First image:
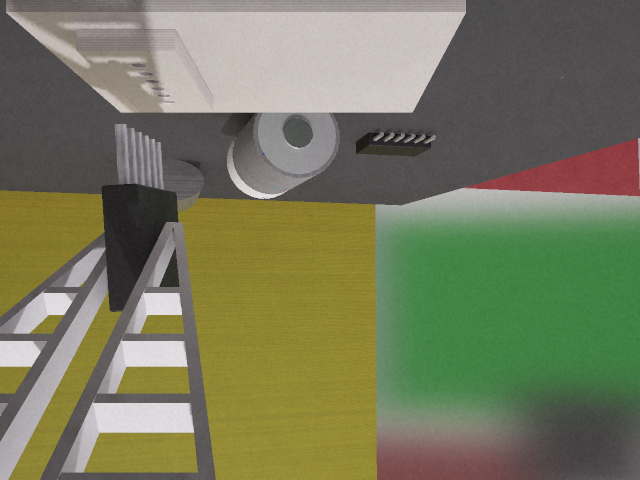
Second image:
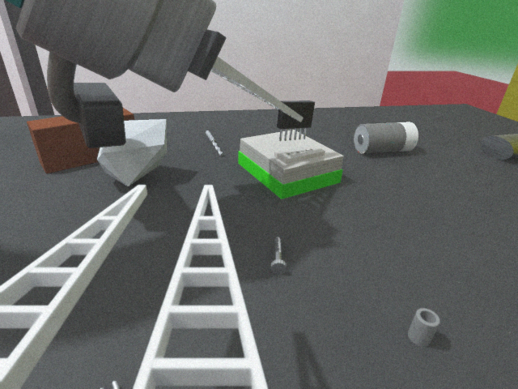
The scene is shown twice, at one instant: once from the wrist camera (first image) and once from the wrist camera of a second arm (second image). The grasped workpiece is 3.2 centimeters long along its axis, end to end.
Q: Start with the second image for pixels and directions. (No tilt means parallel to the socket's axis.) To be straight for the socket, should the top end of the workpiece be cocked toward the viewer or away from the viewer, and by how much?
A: Toward the viewer, 6°
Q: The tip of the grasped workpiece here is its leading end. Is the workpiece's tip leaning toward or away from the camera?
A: It's leaning toward the camera.
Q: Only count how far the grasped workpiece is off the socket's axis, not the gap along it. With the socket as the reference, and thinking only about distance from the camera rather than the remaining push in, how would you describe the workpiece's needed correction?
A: Further from the camera
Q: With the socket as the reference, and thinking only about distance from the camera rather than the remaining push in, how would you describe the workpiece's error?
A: Closer to the camera than the target
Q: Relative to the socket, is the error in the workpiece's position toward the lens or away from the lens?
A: Toward the lens
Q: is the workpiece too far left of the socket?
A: yes
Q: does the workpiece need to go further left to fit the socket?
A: no
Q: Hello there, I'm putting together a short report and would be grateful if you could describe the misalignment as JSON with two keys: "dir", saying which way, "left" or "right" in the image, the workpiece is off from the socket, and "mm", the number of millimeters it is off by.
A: {"dir": "left", "mm": 7.7}
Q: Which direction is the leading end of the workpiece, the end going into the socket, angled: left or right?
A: left
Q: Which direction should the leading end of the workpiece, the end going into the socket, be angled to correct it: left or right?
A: right
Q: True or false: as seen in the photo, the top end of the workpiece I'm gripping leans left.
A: False
